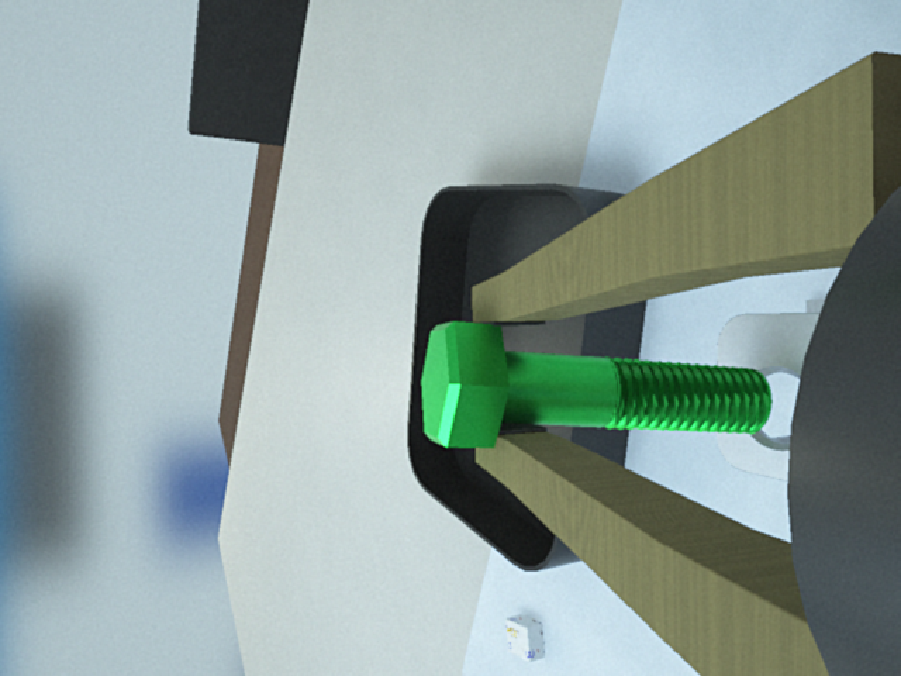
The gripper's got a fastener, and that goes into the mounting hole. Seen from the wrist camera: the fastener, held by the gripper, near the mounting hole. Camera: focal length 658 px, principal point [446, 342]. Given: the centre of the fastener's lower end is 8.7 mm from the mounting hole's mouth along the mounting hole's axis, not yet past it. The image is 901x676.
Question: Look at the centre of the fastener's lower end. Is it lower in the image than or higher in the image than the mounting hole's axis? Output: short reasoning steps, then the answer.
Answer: Leading end at [750, 400], mounting hole at [776, 408]
Gap along the axis ≈ 8.7 mm
Pushed straight in, it lands at [768, 399]
Its miss has a component of 10.1 px toward the top of the picture
Scale that way ≈ 3.37 px/mm
Offset = 10.1 / 3.37 = 3.0 mm
=> higher
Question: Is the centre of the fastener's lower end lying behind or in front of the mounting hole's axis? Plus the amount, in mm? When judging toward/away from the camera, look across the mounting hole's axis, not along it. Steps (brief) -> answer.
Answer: Leading end at [750, 400], mounting hole at [776, 408]
Gap along the axis ≈ 8.7 mm
Pushed straight in, it lands at [768, 399]
Its miss has a component of 5.9 px away from the viewer
Scale that way ≈ 3.04 px/mm
Offset = 5.9 / 3.04 = 1.9 mm
=> behind, 1.9 mm
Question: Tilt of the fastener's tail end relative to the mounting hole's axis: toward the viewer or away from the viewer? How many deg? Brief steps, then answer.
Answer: If it were straight, the fastener would be seen about 36° from end-on
It's seen about 51° from end-on
Its tail end leans 51 - 36 = 15° away from the viewer, so its leading end points toward the viewer
=> away, 15°
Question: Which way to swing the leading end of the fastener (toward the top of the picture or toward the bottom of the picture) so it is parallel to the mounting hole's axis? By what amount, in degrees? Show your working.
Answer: Leading end at [750, 400]
50 mm back along its center line: [596, 391]
If it were straight, that would be at [626, 412]
The difference has a component of 25.0 px toward the top of the picture
At about 3.76 px/mm, that's 25.0 / 3.76 = 6.6 mm
Its tail end leans asin(6.6 / 50) = 8° that way, so its leading end points toward the bottom of the picture
=> up, 8°
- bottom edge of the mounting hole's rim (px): [782, 444]
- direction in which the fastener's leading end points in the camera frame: [0.97, 0.07, 0.24]
